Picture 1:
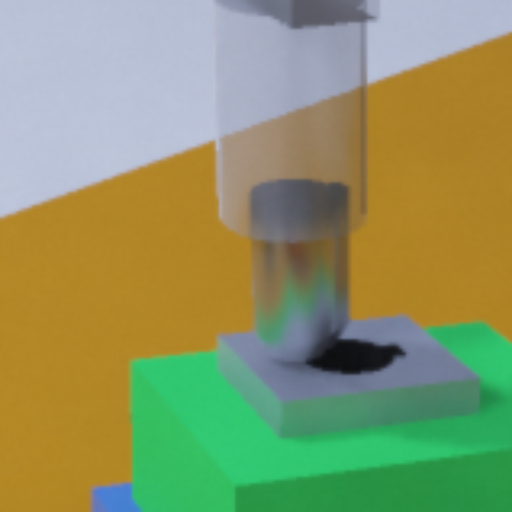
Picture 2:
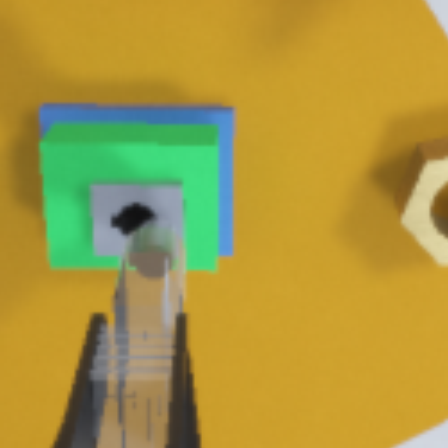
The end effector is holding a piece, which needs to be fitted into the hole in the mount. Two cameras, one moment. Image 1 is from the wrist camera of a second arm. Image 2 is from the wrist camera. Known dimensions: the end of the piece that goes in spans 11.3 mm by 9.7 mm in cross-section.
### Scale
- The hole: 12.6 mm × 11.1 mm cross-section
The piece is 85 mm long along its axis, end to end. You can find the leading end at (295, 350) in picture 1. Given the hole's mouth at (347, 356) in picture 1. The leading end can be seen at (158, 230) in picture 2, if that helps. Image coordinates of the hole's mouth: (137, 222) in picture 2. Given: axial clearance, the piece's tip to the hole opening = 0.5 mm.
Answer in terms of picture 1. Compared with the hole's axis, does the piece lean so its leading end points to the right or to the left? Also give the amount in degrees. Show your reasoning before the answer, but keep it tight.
Leading end at (295, 350)
30 mm back along its center line: (290, 99)
If it were straight, that would be at (303, 99)
The difference has a component of 13.1 px to the left
At about 9.08 px/mm, that's 13.1 / 9.08 = 1.4 mm
Its tail end leans asin(1.4 / 30) = 3° that way, so its leading end points to the right
So: 3° right
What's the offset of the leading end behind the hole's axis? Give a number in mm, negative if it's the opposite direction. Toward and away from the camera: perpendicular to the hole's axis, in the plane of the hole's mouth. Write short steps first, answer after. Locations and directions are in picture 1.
Picture 1: leading end at (295, 350), hole at (347, 356)
Picture 2: leading end at (158, 230), hole at (137, 222)
Let g be the gap along the axis, d the offset away from picture 1's camera, and s the offset to the right in picture 1
s ≈ -6.0 mm
In picture 1 it looks 0.3 mm out along the axis: 0.93 g + 0.37 d = 0.3
In picture 2 it looks 0.4 mm out along the axis: 0.42 g + 0.9 d - 0.08 s = 0.4
Solving: g = 0.4 mm, d = -0.3 mm
So: -0.3
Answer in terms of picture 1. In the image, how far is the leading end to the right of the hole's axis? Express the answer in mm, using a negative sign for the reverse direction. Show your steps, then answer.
Leading end at (295, 350), hole at (347, 356)
Gap along the axis ≈ 0.5 mm
Pushed straight in, it lands at (295, 355)
Its miss has a component of 51.9 px to the left
Scale that way ≈ 8.6 px/mm
Offset = 51.9 / 8.6 = 6.0 mm
So: -6.0
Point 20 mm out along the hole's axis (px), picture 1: (354, 191)
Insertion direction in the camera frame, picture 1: [-0.04, 0.91, 0.41]
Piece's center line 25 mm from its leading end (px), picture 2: (152, 272)
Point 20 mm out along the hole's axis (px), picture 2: (127, 254)
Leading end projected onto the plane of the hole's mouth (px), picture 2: (158, 229)
